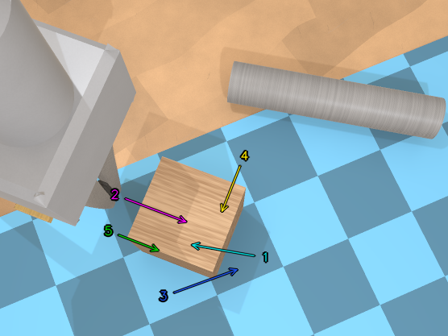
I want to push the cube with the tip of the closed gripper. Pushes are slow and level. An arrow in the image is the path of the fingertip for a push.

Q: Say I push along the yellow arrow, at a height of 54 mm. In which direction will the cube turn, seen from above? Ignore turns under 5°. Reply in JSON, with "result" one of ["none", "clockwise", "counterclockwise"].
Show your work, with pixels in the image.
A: The push goes from [240, 166] to [222, 211].
In the image, it goes mostly down.
The center of mass is at [190, 222]. Projected to the push's height, it's at [187, 215].
The push's line passes right of the center of mass.
Pushing down, right of the center of mass, turns it clockwise.
Answer: {"result": "clockwise"}
